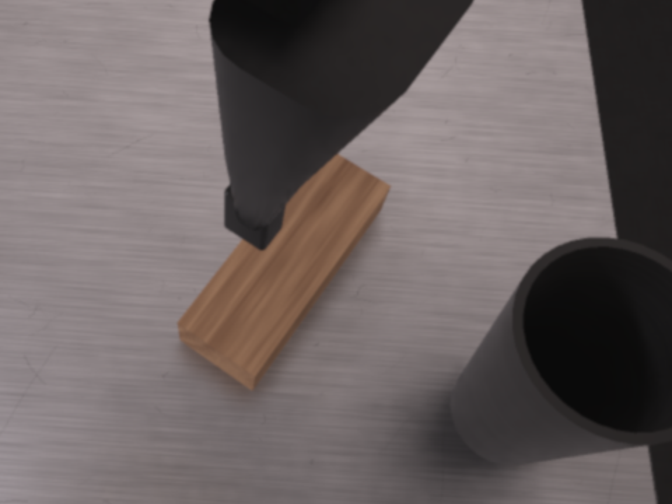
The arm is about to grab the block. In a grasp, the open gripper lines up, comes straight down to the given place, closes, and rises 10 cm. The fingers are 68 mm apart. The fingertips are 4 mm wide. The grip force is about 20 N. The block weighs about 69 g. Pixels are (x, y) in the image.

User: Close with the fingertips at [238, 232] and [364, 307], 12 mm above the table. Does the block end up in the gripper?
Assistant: Yes.
